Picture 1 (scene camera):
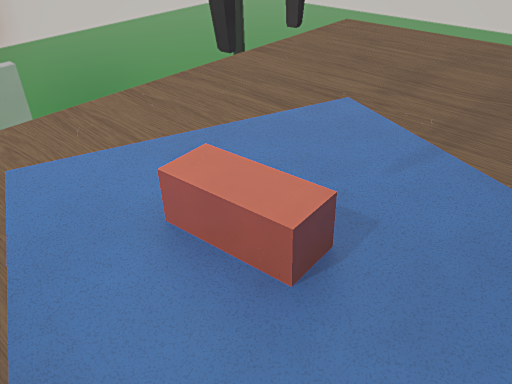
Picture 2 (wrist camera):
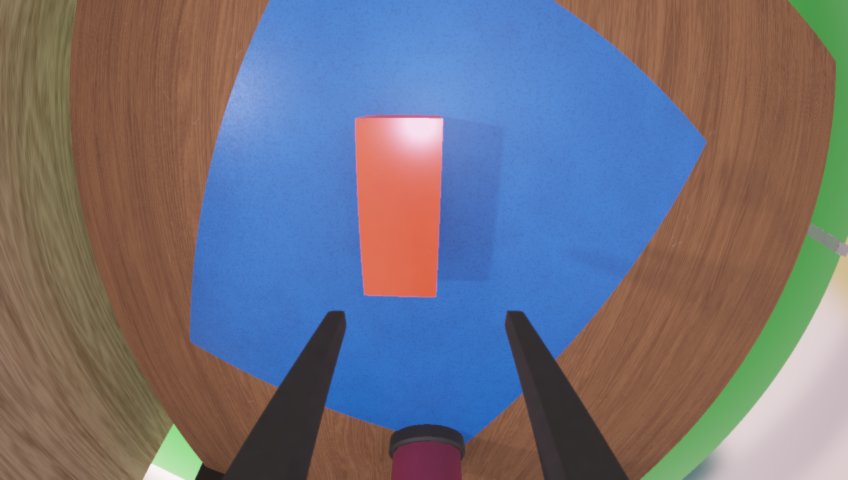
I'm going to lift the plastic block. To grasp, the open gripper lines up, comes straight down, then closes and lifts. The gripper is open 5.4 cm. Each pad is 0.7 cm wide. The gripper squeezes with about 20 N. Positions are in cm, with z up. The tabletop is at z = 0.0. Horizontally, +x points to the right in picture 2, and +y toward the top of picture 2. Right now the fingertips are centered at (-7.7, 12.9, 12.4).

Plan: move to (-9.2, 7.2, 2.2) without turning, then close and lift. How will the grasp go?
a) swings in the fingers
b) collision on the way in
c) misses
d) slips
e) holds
c
